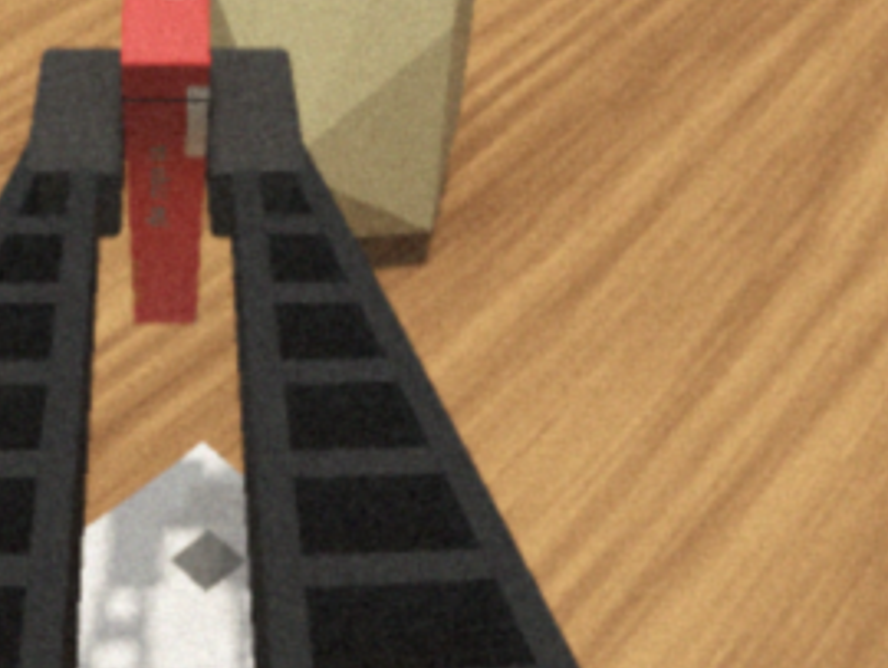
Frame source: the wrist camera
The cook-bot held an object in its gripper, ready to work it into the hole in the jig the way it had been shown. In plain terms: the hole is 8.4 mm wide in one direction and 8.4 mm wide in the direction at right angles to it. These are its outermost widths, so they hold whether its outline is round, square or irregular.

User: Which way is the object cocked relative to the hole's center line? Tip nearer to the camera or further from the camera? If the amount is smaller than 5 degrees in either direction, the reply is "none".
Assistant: further
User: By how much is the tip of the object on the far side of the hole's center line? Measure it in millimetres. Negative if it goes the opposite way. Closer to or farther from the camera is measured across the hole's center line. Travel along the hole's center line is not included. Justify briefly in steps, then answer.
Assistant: Tip at (165, 296), hole at (207, 560)
Gap along the axis ≈ 53.3 mm
Pushed straight in, it lands at (184, 536)
Its miss has a component of 24.9 px further from the camera
Scale that way ≈ 5.42 px/mm
Offset = 24.9 / 5.42 = 4.6 mm
Final answer: 4.6
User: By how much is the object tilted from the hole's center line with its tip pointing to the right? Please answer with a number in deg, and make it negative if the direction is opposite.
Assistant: -2
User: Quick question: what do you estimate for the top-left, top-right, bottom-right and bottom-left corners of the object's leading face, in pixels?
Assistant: (134, 268), (196, 268), (197, 324), (134, 324)
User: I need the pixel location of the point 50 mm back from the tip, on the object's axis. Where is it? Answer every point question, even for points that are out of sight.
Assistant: (165, 55)
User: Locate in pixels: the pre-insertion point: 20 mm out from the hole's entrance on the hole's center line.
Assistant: (203, 483)
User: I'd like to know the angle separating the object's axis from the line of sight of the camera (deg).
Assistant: 26 degrees
